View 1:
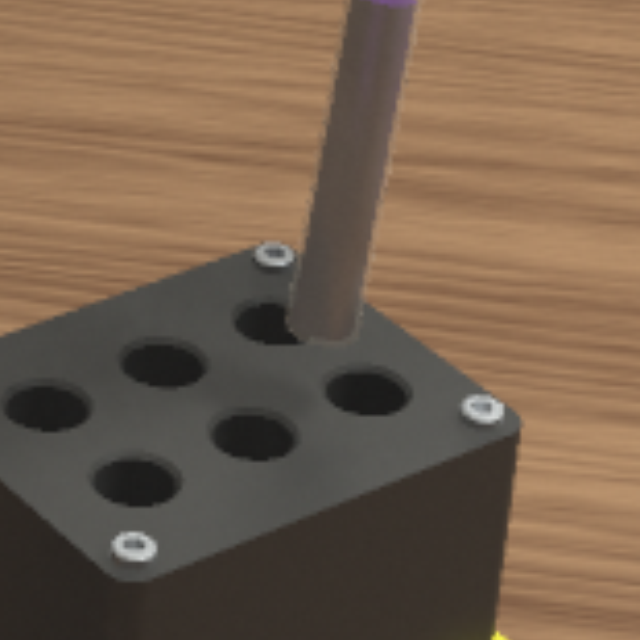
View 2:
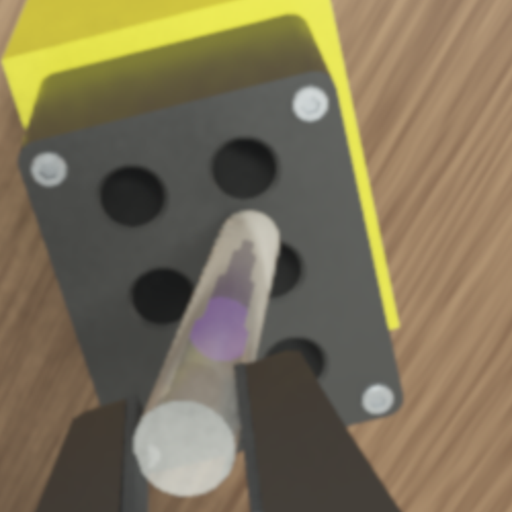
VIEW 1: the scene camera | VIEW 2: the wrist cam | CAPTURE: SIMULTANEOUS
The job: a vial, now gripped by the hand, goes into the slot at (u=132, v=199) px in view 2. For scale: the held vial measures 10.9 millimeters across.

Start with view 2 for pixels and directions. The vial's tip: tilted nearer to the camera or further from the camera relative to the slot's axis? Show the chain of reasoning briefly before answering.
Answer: If it were straight, the vial would be seen about 24° from end-on
It's seen about 14° from end-on
Its tail end leans 24 - 14 = 10° nearer to the camera, so its tip points further from the camera
Answer: Further
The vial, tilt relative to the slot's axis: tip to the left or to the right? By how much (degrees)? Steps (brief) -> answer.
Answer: Tip at (249, 239)
50 mm back along its center line: (223, 324)
If it were straight, that would be at (273, 379)
The difference has a component of 47.2 px to the left
At about 7.01 px/mm, that's 47.2 / 7.01 = 6.7 mm
Its tail end leans asin(6.7 / 50) = 8° that way, so its tip points to the right
Answer: 8° right
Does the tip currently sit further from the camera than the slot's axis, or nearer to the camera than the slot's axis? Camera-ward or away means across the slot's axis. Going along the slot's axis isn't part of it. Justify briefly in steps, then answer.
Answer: View 2: tip at (249, 239), slot at (132, 199)
View 1: tip at (320, 333), slot at (275, 320)
Let g be the gap along the axis, d the offset away from view 2's camera, and s the offset to the right in view 2
s ≈ 21.0 mm
In view 2 it looks 6.1 mm out along the axis: 0.37 g + 0.92 d - 0.11 s = 6.1
In view 1 it looks -1.2 mm out along the axis: 0.84 g - 0.27 d - 0.47 s = -1.2
Solving: g = 11.7 mm, d = 4.4 mm
Answer: Further
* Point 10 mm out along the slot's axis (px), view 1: (280, 265)
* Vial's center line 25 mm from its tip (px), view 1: (350, 174)
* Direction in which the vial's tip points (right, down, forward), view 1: [-0.15, 0.95, 0.27]
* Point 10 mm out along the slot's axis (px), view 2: (131, 219)
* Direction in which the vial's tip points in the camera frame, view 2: [0.07, -0.26, 0.96]
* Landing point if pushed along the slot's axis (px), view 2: (245, 214)
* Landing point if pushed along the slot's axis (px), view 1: (314, 400)
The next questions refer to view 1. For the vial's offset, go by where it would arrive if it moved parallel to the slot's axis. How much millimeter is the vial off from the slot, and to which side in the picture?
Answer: 6.9 mm to the right
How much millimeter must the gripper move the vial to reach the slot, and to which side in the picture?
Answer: 6.9 mm to the left
